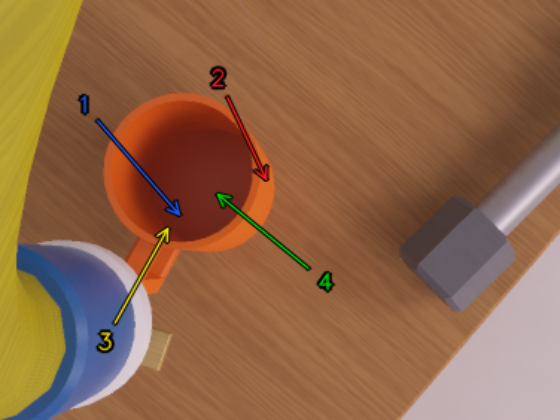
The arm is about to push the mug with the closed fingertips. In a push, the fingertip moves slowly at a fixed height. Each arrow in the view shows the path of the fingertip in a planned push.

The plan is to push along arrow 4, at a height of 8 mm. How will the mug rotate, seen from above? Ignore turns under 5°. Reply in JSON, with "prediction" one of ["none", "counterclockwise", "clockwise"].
{"prediction": "counterclockwise"}
